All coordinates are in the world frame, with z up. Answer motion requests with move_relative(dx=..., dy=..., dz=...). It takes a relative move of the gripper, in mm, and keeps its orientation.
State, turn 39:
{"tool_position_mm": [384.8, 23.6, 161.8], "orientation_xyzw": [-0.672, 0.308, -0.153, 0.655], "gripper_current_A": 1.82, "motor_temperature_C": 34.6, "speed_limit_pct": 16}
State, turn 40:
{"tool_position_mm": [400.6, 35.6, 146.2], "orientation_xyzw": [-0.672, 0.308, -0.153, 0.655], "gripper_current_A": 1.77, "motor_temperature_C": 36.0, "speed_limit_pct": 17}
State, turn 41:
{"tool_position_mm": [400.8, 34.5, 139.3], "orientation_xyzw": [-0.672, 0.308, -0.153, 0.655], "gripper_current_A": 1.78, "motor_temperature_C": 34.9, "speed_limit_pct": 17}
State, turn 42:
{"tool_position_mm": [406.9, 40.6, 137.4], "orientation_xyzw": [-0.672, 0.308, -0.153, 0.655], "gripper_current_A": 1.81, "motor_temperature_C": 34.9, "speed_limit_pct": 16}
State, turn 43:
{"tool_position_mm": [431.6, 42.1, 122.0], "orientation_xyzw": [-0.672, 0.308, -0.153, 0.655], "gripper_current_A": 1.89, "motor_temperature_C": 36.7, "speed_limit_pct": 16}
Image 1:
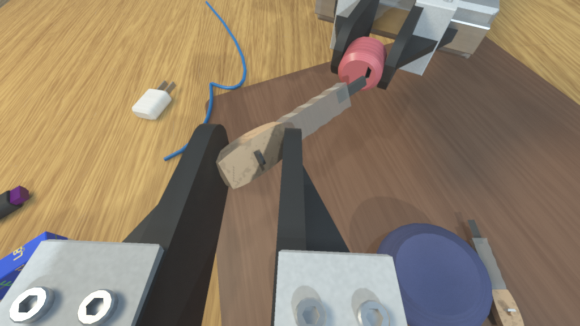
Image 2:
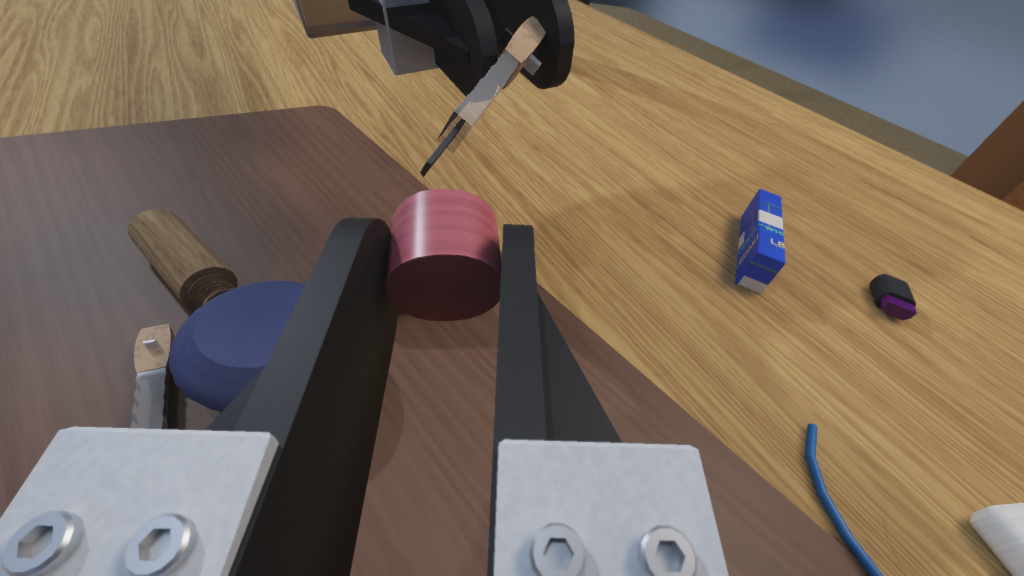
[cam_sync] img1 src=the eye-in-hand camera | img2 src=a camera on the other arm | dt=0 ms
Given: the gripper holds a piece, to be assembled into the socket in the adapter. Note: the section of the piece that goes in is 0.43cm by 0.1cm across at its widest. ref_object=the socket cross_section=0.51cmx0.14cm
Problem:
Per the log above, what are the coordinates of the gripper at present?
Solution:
[431.6, 42.1, 122.0]
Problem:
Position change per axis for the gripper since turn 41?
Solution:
[30.8, 7.6, -17.3]
